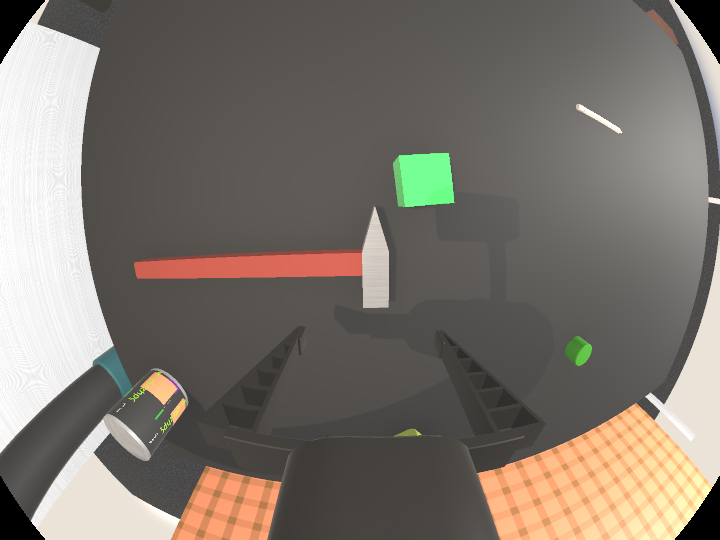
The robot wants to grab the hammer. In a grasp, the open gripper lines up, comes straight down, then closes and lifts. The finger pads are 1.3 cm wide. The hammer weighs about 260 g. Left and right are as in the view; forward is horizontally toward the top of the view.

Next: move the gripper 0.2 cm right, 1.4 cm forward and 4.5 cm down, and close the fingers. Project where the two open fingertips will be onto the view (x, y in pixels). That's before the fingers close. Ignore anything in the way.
(317, 293) and (425, 297)

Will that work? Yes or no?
Yes
